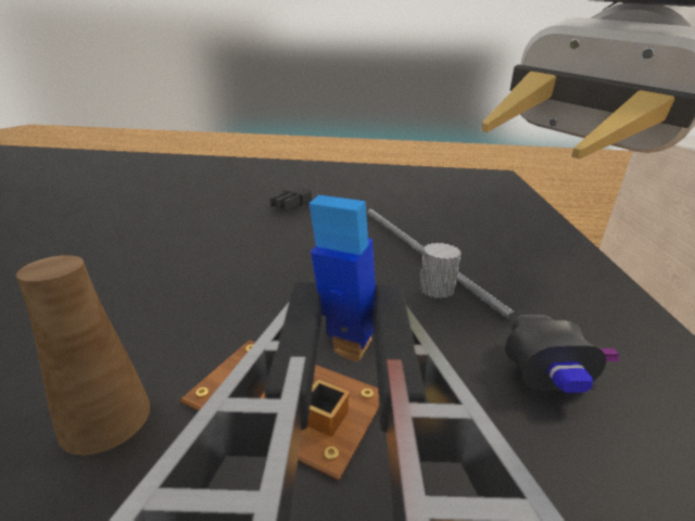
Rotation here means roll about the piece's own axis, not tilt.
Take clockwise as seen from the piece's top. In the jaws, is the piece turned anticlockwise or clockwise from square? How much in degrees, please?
clockwise, 25 degrees

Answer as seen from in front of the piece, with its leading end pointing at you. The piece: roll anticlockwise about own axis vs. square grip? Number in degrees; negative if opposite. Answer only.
25

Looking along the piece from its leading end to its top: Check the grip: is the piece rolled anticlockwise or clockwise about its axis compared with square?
anticlockwise

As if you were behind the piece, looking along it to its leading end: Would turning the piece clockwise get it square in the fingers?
no
